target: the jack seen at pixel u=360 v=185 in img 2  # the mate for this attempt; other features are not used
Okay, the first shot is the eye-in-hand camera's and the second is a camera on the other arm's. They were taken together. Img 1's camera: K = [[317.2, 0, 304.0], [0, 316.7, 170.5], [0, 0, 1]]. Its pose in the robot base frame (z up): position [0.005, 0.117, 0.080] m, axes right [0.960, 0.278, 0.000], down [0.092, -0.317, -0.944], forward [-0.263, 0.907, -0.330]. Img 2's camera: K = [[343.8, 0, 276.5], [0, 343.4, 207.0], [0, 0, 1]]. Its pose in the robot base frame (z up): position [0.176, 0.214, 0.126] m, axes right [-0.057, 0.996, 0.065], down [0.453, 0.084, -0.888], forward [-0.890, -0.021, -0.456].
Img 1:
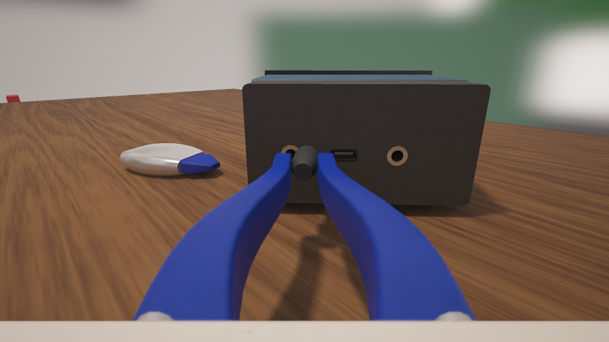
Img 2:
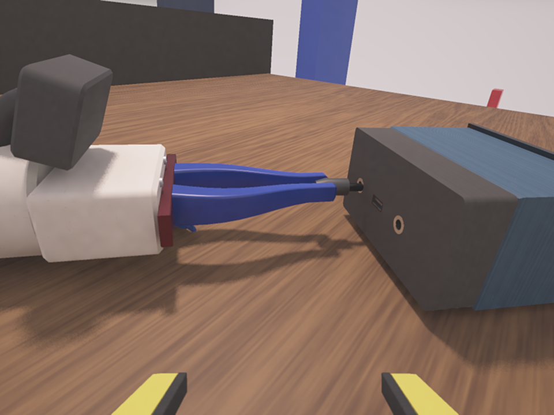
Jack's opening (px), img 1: (290, 154)
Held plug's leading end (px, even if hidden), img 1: (308, 151)
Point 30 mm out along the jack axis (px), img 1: (285, 174)
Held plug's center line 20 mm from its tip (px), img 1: (305, 163)
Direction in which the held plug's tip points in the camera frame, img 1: [0.08, -0.32, 0.94]
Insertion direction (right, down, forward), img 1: [0.04, -0.33, 0.94]
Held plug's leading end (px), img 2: (362, 187)
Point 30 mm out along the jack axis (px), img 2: (318, 186)
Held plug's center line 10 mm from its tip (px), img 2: (347, 187)
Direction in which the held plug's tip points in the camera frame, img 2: [0.99, 0.00, 0.16]
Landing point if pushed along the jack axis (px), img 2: (366, 187)
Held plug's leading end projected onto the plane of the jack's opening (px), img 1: (308, 149)
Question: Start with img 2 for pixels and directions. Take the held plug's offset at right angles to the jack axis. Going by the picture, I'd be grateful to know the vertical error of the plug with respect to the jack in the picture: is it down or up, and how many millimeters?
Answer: Down, 1.2 mm
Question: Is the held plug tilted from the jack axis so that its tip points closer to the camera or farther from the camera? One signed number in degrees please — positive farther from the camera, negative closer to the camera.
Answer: -2
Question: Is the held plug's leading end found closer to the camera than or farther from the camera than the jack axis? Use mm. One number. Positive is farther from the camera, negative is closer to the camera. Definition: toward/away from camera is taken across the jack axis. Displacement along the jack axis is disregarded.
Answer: -9.5
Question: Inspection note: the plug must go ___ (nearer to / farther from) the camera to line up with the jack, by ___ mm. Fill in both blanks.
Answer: Farther from, 9.5 mm
